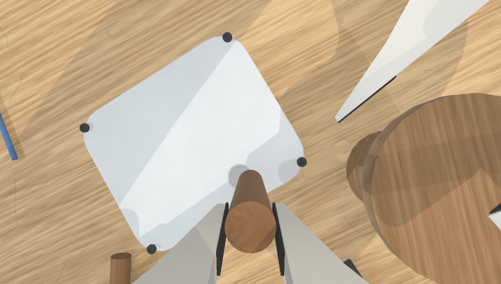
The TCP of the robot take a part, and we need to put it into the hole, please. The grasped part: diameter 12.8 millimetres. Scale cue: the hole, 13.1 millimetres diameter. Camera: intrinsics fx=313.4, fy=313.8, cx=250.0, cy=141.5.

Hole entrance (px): (240,176)
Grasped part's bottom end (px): (250,182)
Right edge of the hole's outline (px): (251,176)
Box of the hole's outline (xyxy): [228, 165, 251, 188]
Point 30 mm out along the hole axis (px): (231,183)
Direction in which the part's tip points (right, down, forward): [0.00, 0.00, 1.00]
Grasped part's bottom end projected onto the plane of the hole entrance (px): (252,179)
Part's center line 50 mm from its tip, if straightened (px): (236,198)
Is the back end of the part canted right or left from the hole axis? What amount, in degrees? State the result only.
Right, 5.9°
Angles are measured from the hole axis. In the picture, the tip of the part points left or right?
left
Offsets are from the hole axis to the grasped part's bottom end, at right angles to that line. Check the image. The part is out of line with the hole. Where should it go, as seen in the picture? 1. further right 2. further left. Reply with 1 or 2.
2
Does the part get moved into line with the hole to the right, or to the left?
left
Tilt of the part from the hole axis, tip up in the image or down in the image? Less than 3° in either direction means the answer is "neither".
neither
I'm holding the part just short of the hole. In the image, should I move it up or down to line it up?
up
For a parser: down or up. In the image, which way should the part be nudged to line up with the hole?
up
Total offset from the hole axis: 7.0 mm
